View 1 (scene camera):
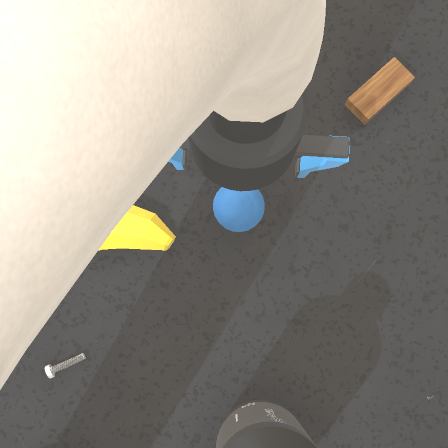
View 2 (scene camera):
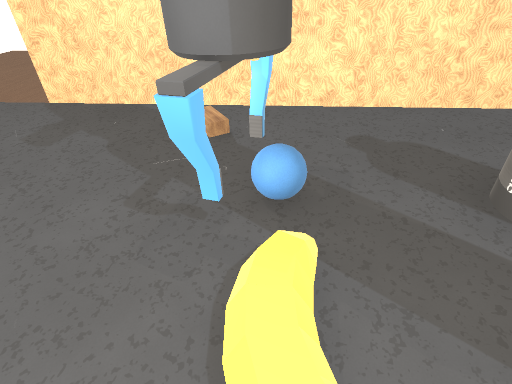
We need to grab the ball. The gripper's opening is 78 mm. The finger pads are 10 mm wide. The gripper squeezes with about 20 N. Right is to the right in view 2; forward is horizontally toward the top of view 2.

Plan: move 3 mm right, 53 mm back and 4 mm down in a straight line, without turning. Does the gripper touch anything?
Yes.
